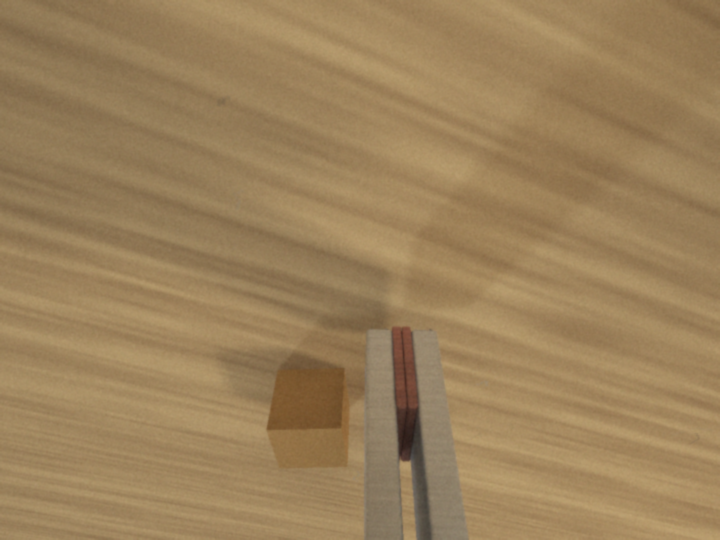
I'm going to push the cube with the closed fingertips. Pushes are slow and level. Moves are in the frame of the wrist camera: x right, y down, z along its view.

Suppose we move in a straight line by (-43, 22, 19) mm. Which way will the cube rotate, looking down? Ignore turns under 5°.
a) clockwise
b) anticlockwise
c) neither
b

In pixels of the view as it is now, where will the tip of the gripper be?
(254, 415)

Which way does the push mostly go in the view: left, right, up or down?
left

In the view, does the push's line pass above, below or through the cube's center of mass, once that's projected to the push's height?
Above it

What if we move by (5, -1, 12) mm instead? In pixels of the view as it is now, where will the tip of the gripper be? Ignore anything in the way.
(412, 345)

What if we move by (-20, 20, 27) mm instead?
(329, 401)

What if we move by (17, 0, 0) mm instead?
(462, 355)

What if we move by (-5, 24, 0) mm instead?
(378, 445)
